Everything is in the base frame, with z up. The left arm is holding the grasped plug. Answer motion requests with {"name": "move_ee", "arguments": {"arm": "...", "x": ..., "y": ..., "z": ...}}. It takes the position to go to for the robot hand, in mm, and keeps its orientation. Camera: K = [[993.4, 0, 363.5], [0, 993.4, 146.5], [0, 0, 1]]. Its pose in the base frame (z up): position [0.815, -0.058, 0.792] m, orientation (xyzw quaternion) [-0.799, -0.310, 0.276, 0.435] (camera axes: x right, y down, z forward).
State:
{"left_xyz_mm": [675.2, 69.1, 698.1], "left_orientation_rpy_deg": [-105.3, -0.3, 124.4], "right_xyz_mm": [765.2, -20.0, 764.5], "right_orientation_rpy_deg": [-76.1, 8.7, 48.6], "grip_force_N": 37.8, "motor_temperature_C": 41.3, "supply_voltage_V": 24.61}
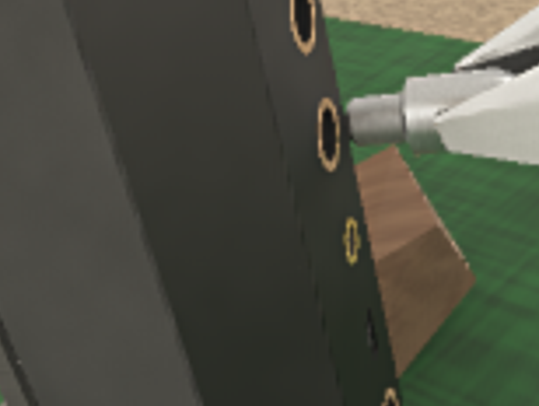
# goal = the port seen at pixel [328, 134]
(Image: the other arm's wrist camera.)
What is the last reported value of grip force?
37.8 N

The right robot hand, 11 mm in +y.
{"name": "move_ee", "arguments": {"arm": "right", "x": 765.2, "y": -9.0, "z": 764.5}}
